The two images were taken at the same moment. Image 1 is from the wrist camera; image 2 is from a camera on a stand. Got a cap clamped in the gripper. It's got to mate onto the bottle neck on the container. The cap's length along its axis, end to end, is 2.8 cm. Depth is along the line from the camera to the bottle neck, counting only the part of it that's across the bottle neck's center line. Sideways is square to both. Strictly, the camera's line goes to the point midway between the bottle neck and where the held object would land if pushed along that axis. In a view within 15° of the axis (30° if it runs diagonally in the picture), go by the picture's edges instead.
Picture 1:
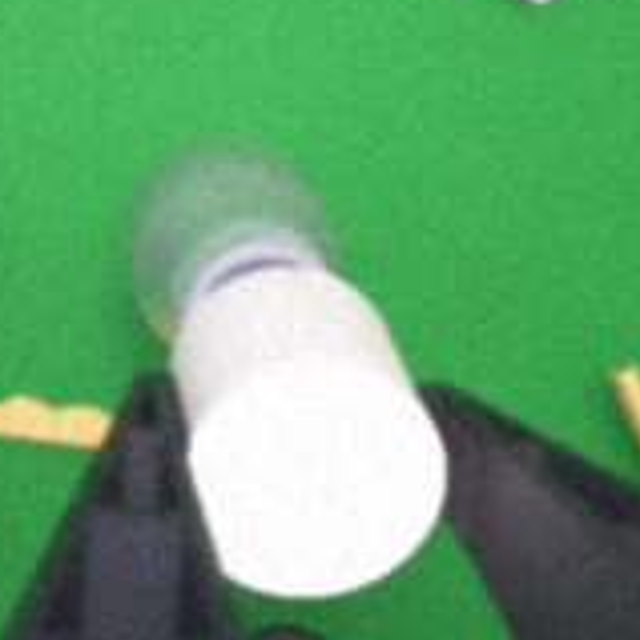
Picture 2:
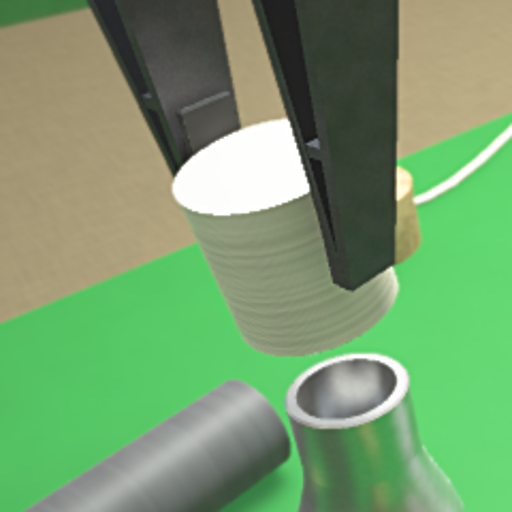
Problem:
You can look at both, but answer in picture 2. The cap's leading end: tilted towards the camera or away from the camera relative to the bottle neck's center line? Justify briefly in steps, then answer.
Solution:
If it were straight, the cap would be seen about 59° from end-on
It's seen about 56° from end-on
Its rear end leans 59 - 56 = 3° towards the camera, so its leading end points away from the camera
Answer: away
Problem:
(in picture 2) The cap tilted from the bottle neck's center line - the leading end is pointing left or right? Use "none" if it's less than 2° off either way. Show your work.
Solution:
Leading end at (319, 304)
20 mm back along its center line: (280, 208)
If it were straight, that would be at (294, 201)
The difference has a component of 15.2 px left
At about 6.58 px/mm, that's 15.2 / 6.58 = 2.3 mm
Its rear end leans asin(2.3 / 20) = 7° that way, so its leading end points right
Answer: right
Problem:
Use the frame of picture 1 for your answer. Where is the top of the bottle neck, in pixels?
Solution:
(264, 322)
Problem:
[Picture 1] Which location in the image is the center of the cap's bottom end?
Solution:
(280, 371)
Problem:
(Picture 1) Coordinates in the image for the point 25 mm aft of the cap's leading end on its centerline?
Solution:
(307, 470)
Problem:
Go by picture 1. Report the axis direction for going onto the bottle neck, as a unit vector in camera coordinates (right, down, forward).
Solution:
[-0.02, -0.33, 0.94]
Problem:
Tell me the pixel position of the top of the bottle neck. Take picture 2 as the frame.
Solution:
(347, 387)
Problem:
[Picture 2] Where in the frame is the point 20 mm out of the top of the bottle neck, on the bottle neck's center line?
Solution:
(325, 294)
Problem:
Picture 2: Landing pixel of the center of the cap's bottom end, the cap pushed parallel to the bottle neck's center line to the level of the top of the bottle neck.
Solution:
(340, 390)
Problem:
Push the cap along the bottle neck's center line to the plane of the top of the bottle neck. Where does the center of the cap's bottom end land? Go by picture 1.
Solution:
(260, 331)
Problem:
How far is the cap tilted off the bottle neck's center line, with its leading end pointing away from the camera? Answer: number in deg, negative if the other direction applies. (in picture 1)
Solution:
-6
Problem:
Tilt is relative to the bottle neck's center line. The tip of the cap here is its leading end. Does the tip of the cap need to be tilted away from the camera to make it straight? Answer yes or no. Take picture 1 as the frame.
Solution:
yes
